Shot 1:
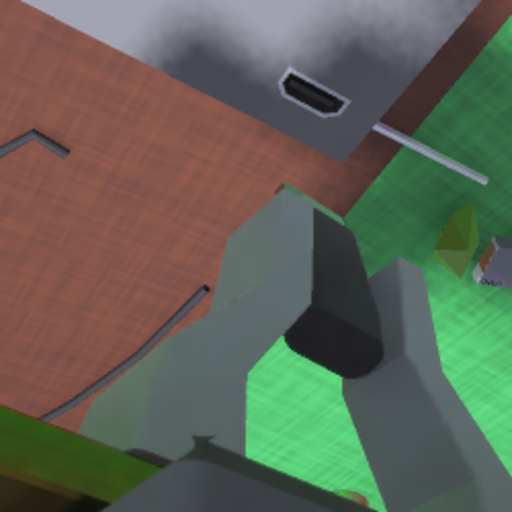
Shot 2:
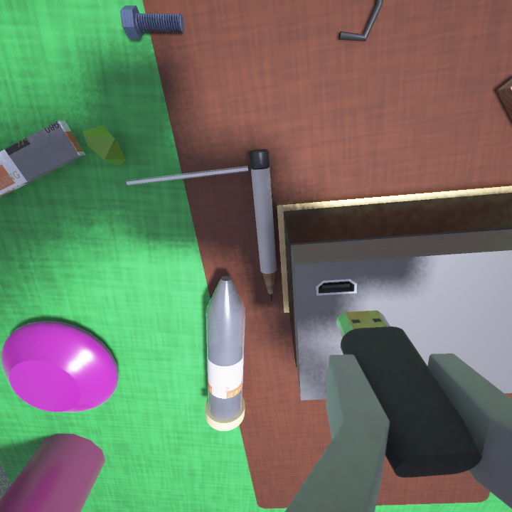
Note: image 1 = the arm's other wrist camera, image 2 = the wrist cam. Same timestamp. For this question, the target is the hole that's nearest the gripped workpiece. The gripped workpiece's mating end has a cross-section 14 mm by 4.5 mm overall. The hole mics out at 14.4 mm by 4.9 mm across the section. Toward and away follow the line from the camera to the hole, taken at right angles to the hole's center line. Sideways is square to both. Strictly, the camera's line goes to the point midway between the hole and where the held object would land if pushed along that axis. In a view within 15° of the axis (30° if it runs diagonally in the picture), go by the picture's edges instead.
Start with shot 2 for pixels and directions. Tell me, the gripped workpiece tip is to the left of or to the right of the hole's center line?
Right
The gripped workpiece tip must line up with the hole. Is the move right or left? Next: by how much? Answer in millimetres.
Left, 3.0 mm
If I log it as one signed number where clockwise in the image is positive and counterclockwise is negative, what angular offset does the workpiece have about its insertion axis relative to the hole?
5°
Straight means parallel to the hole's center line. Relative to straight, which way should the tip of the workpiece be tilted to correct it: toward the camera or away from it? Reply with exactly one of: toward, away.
away
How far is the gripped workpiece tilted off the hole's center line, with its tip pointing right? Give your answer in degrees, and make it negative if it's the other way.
-1
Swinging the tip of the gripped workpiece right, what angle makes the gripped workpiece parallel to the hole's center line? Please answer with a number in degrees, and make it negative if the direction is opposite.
1
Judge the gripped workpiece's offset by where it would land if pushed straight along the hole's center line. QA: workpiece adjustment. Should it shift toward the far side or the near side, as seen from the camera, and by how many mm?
Far side, 6.4 mm
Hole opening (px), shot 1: (311, 95)
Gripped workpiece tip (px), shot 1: (305, 207)
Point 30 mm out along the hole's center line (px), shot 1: (328, 183)
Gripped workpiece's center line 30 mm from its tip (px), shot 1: (326, 304)
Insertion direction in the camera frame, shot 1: [-0.12, -0.60, 0.79]
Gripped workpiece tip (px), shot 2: (359, 316)
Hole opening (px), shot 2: (336, 287)
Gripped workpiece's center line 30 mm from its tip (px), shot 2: (411, 413)
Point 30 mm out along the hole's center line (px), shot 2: (357, 335)
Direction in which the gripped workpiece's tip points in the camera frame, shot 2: [-0.06, -0.52, 0.85]
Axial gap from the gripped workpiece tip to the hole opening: 29.9 mm
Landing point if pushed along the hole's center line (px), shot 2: (337, 271)
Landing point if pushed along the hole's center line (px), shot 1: (291, 118)
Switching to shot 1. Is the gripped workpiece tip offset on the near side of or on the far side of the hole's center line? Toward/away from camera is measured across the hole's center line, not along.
Far side
